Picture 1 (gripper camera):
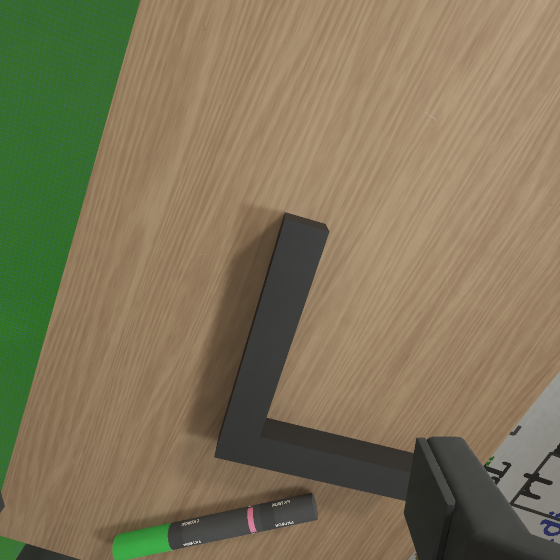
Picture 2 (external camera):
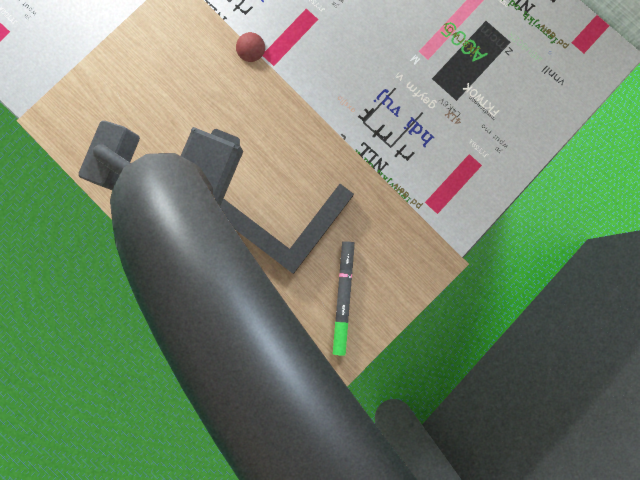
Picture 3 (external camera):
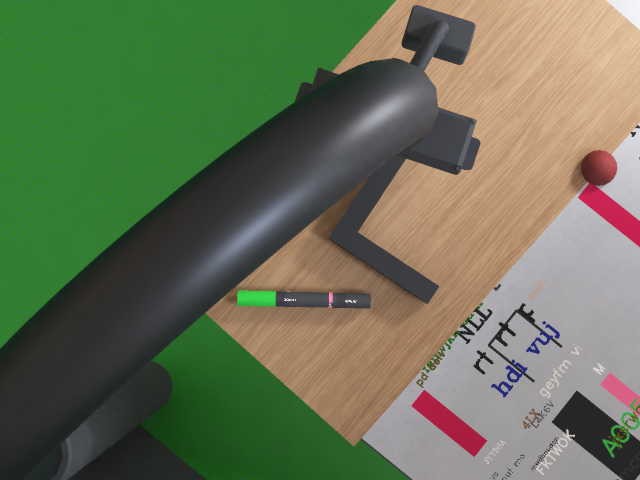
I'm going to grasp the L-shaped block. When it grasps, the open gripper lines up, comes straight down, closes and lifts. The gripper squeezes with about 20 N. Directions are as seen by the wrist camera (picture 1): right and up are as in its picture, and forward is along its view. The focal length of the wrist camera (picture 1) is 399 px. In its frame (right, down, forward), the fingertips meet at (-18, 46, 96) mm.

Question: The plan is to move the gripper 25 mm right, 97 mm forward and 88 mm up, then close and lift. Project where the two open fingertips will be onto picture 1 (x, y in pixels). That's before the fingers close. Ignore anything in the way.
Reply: (190, 190) and (395, 194)

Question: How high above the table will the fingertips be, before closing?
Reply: 9 mm

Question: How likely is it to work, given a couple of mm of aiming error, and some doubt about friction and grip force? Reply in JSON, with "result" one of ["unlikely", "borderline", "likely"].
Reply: {"result": "unlikely"}

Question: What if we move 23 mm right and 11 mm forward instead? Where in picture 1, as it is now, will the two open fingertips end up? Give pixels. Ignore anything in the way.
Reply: (109, 449) and (480, 455)

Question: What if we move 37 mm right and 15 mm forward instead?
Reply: (169, 442) and (525, 448)

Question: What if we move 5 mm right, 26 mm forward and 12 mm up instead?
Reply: (74, 387) and (399, 393)

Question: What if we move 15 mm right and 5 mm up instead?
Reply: (60, 449) and (473, 456)

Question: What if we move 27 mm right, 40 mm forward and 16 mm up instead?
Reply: (160, 367) and (452, 372)
